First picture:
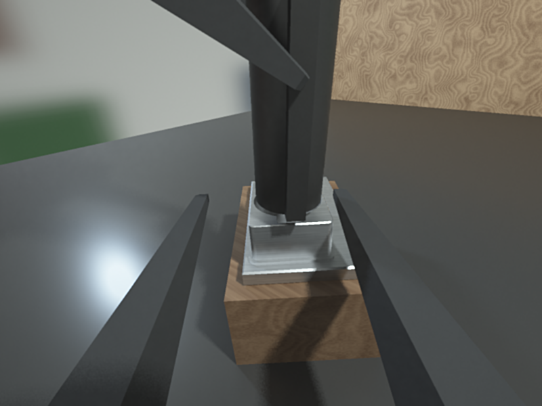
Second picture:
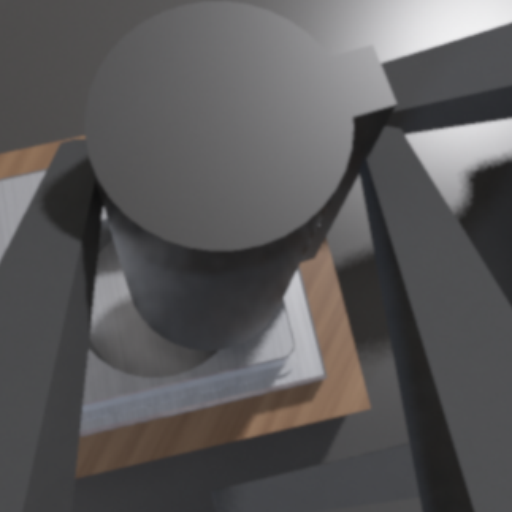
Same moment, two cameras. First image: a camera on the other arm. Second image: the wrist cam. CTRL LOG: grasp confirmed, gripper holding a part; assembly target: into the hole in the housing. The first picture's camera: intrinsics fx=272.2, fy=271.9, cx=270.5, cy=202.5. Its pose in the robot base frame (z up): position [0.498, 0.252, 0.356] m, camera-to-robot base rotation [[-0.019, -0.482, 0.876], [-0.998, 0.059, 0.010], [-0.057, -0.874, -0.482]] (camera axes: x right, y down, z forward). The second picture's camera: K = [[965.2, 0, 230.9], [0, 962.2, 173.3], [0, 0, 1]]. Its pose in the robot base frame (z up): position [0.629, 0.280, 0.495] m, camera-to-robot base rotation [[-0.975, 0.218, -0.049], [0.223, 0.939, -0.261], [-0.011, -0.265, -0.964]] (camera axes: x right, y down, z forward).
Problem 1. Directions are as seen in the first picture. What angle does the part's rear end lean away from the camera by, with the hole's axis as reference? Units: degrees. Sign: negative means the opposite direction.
-3
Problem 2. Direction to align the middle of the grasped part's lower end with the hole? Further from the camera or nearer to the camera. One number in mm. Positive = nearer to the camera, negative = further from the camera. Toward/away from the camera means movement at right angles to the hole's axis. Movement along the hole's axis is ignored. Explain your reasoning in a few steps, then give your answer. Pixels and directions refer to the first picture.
Tip at (288,196), hole at (287,198)
Gap along the axis ≈ 8.2 mm
Pushed straight in, it lands at (288,209)
Its miss has a component of 10.3 px nearer to the camera
Scale that way ≈ 0.85 px/mm
Offset = 10.3 / 0.85 = 12.1 mm
So: -12.1
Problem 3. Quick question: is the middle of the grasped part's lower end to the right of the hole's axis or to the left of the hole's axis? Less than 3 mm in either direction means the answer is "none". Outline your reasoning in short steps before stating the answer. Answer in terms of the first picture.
Tip at (288,196), hole at (287,198)
Gap along the axis ≈ 8.2 mm
Pushed straight in, it lands at (288,209)
Its miss has a component of 1.1 px to the right
Scale that way ≈ 1.75 px/mm
Offset = 1.1 / 1.75 = 0.6 mm
So: none
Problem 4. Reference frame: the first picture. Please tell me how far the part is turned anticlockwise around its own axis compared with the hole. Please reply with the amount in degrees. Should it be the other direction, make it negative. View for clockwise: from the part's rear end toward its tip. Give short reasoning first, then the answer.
Across its tip, its midline runs from (256,198) to (319,194)
Matched to the hole, that would run from (256,196) to (320,195)
So it's rolled about 5° anticlockwise
So: 5
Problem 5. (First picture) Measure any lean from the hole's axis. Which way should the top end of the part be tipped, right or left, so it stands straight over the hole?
It should be tipped left.
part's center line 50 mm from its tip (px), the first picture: (290,98)
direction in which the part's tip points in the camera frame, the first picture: [0.01, 0.84, 0.54]
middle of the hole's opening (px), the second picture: (155,287)
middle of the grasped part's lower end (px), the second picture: (207,269)
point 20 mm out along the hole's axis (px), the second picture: (147,272)
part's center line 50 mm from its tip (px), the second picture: (212,203)
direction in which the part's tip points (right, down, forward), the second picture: [-0.04, 0.32, 0.95]
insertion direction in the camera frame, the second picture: [0.01, 0.26, 0.96]
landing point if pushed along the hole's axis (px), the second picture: (208,275)
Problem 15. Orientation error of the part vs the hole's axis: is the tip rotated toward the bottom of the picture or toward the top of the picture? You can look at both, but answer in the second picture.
down
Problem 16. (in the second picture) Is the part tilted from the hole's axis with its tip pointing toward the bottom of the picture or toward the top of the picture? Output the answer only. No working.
down
